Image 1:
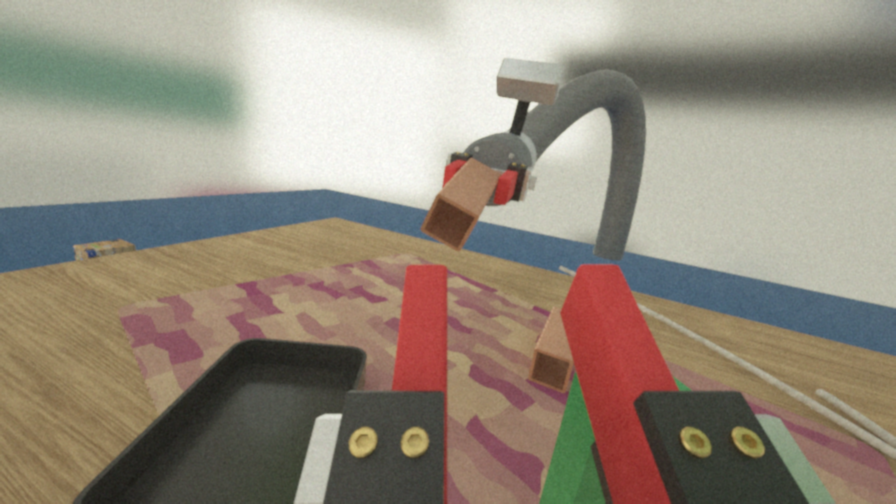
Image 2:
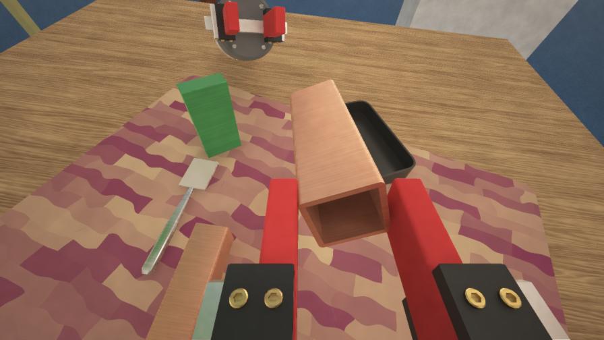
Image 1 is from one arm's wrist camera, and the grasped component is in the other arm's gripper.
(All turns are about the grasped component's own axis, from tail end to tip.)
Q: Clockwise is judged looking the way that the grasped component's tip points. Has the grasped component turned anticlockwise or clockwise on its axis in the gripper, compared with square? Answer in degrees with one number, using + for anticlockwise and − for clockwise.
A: +18
